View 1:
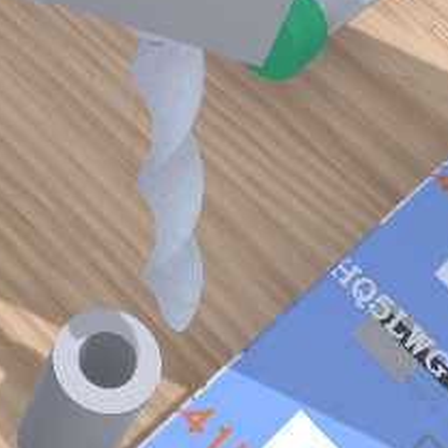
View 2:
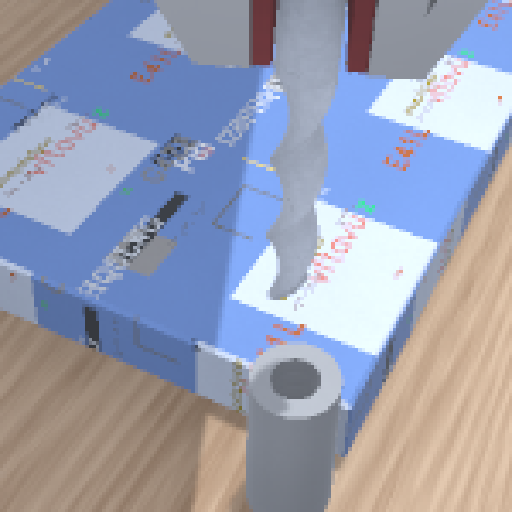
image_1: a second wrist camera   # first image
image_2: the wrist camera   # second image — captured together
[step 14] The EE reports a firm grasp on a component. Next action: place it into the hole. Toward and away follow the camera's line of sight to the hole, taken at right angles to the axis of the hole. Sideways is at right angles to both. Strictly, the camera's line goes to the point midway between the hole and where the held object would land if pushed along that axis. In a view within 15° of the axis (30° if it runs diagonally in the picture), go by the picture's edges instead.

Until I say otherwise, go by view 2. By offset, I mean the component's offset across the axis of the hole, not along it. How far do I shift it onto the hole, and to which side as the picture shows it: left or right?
1.6 mm to the right
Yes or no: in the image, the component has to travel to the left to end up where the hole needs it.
No
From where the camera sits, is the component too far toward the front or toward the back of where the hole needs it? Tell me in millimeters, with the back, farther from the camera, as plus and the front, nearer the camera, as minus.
+3.2 mm
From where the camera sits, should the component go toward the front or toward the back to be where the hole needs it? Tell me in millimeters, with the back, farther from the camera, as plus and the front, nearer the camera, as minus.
-3.2 mm
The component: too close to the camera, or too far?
Too far
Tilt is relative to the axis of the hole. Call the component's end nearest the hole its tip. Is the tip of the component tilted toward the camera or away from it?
away
